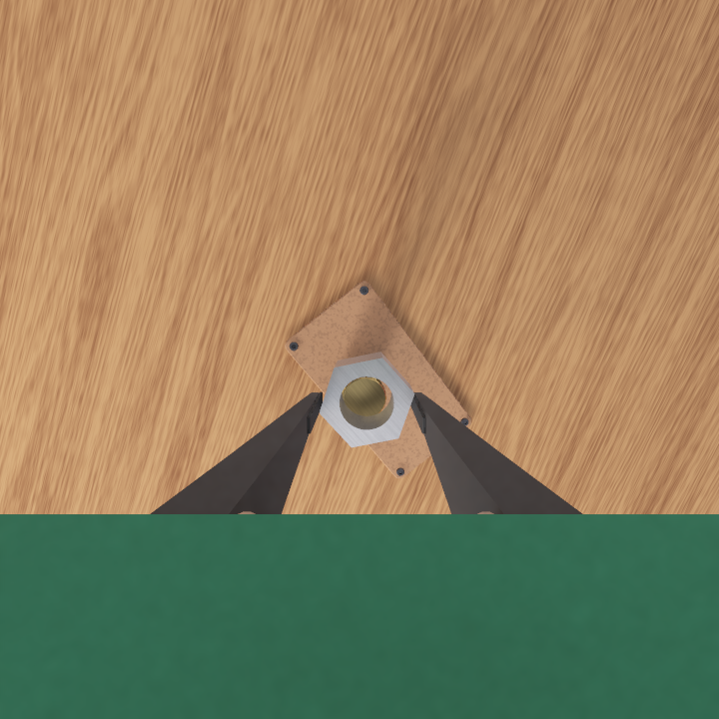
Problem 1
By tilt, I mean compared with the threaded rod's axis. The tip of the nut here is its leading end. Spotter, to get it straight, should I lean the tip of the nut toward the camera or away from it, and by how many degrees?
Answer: Toward the camera, 5°

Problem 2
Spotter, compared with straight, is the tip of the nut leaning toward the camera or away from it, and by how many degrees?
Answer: Away from the camera, 5°

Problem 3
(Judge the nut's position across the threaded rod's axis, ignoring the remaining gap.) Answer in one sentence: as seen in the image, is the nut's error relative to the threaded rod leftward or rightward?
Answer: Its error is rightward.

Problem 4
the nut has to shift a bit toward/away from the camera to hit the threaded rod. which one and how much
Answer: away, 4.3 mm

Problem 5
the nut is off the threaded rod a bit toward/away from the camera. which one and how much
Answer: toward, 4.3 mm

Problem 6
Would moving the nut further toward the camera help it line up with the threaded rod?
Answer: No

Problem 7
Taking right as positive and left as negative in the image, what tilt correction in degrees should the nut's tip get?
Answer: -5°
